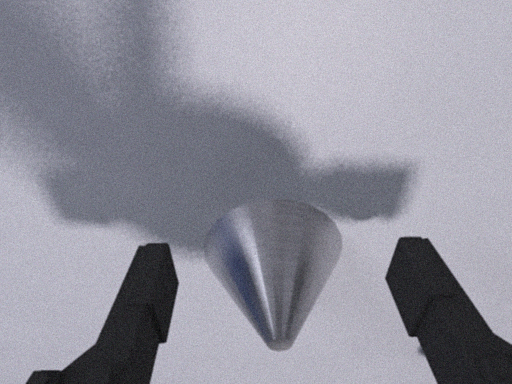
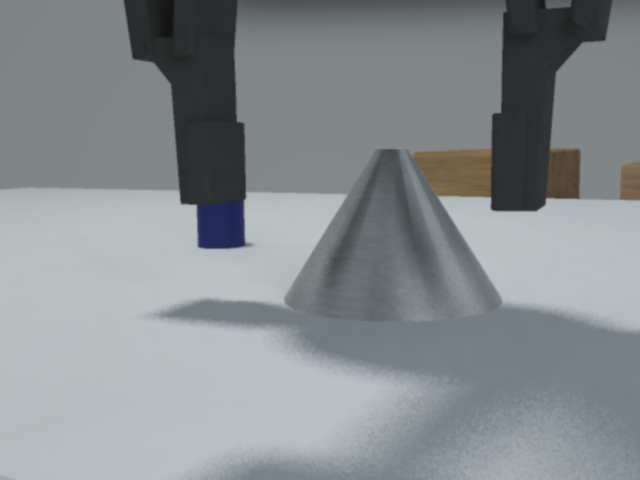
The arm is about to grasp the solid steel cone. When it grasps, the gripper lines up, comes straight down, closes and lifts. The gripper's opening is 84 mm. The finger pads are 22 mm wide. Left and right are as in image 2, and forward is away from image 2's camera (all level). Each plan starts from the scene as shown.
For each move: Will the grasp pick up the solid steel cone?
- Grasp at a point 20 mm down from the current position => No.
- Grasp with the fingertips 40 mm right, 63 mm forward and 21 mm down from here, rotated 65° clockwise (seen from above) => No.
